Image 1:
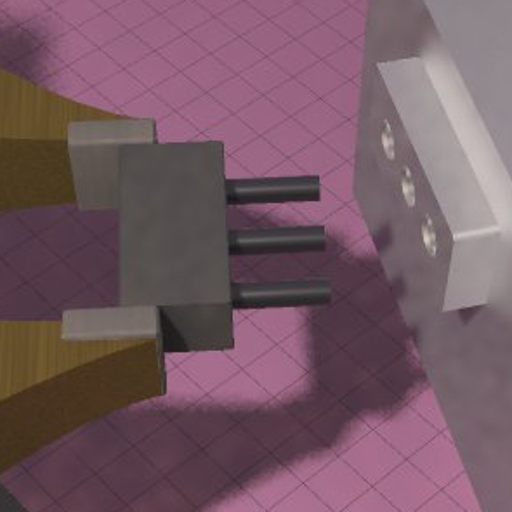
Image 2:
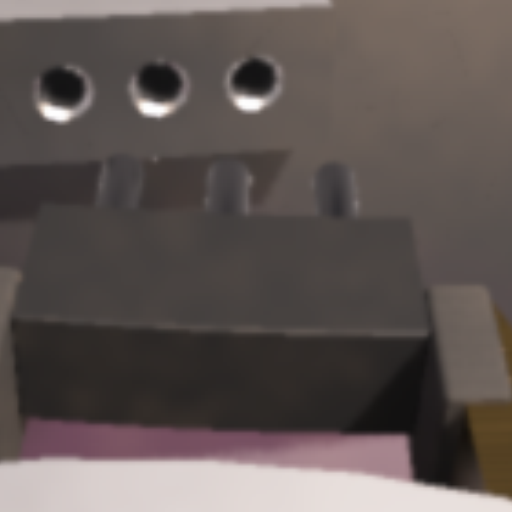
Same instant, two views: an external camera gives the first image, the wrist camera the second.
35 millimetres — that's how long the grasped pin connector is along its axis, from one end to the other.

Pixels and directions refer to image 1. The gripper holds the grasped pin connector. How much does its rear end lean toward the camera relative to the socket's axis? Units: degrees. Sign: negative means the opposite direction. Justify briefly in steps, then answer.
If it were straight, the grasped pin connector would be seen about 78° from end-on
It's seen about 86° from end-on
Its rear end leans 86 - 78 = 8° away from the camera, so its leading end points toward the camera
Final answer: -8
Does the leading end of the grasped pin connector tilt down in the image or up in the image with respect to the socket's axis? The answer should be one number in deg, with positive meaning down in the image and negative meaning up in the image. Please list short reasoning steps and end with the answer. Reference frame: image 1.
Leading end at (324, 238)
30 mm back along its center line: (152, 246)
If it were straight, that would be at (156, 270)
The difference has a component of 24.0 px up in the image
At about 5.81 px/mm, that's 24.0 / 5.81 = 4.1 mm
Its rear end leans asin(4.1 / 30) = 8° that way, so its leading end points down in the image
Final answer: 8
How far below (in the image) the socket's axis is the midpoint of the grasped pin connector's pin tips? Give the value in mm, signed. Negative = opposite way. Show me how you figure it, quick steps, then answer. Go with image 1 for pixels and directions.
Leading end at (324, 238), socket at (407, 186)
Gap along the axis ≈ 17.0 mm
Pushed straight in, it lands at (416, 220)
Its miss has a component of 35.4 px down in the image
Scale that way ≈ 5.66 px/mm
Offset = 35.4 / 5.66 = 6.3 mm
Final answer: 6.3
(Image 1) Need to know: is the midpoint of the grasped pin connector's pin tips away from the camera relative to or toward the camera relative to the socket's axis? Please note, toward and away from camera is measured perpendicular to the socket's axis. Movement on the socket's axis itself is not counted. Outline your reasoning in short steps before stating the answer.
Image 1: leading end at (324, 238), socket at (407, 186)
Image 2: leading end at (228, 175), socket at (159, 87)
Let g be the gap along the axis, d the offset away from image 1's camera, and s the offset downward in image 1
s ≈ 6.3 mm
In image 1 it looks 16.0 mm out along the axis: 0.96 g + 0.27 d = 16.0
In image 2 it looks 4.9 mm across the axis (right is positive): -0.81 d + 0.58 s = 4.9
Solving: g = 17.1 mm, d = -1.5 mm
Final answer: Toward
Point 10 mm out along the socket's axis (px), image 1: (354, 196)
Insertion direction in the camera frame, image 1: [0.96, -0.20, 0.19]
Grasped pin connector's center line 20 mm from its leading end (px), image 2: (223, 282)
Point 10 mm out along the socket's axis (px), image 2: (170, 126)
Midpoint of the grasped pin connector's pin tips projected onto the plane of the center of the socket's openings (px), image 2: (204, 106)
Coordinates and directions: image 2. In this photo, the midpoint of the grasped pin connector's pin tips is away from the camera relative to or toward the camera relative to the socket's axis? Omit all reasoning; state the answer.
Away
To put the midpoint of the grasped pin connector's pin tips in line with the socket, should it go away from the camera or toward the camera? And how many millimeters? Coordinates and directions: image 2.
4.4 mm toward
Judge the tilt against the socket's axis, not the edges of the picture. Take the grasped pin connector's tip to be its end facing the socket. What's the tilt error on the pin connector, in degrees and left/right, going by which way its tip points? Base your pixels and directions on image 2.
12° right
